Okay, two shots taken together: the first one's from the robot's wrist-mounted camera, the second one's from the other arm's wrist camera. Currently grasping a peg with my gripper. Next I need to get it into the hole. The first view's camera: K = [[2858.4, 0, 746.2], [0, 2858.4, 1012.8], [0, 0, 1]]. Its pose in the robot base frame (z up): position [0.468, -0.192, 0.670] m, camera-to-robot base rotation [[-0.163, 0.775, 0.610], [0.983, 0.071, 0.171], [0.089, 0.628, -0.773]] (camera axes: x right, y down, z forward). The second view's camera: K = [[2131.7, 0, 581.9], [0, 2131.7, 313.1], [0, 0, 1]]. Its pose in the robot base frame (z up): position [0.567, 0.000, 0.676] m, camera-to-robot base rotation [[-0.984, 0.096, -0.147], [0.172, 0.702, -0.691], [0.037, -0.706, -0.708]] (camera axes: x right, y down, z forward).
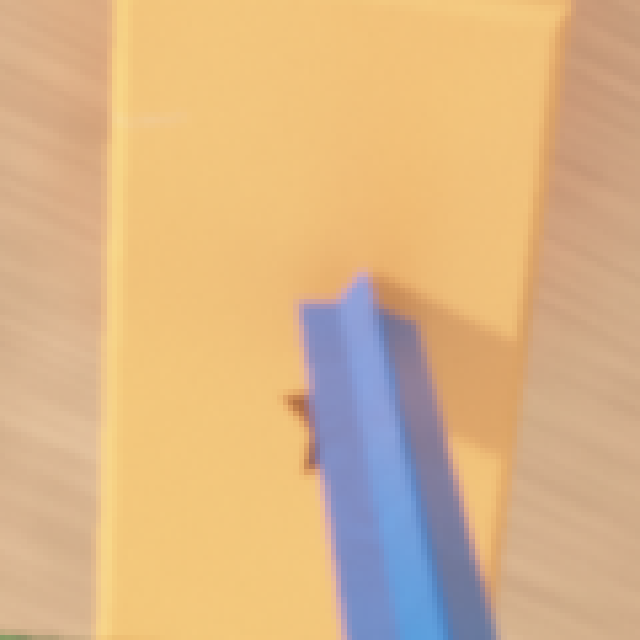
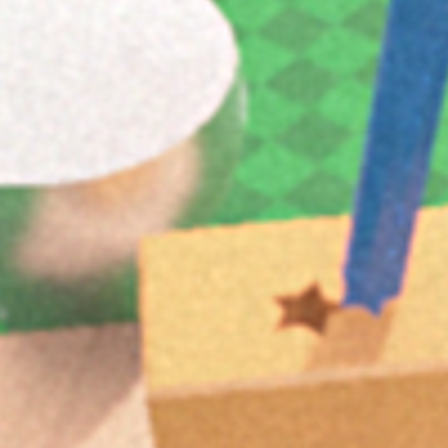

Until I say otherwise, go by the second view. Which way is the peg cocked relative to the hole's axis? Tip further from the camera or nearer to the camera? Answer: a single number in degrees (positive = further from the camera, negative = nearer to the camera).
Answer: 3
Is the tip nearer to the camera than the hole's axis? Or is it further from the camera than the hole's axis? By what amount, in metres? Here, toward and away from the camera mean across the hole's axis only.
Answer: 0.0008 m further
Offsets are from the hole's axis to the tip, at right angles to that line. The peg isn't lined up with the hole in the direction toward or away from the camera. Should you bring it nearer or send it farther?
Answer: Nearer
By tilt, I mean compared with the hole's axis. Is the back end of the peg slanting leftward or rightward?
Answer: It slants rightward.
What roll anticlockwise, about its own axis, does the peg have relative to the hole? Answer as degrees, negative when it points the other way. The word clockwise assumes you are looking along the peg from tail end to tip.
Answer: -5
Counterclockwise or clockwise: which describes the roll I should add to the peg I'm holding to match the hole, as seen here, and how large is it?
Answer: Counterclockwise, 5°.
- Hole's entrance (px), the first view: (352, 424)
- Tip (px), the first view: (354, 331)
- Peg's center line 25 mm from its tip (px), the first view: (378, 454)
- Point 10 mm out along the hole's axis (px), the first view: (349, 495)
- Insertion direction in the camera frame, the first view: [-0.09, -0.63, 0.77]
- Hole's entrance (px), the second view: (307, 309)
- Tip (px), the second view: (367, 294)
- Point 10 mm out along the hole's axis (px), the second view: (302, 250)
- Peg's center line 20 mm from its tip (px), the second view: (390, 178)
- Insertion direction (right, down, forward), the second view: [-0.04, 0.71, 0.71]
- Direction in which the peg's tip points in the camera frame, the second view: [-0.20, 0.67, 0.71]
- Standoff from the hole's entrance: 0.0013 m
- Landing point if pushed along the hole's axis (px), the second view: (368, 301)
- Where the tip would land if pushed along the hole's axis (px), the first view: (354, 323)
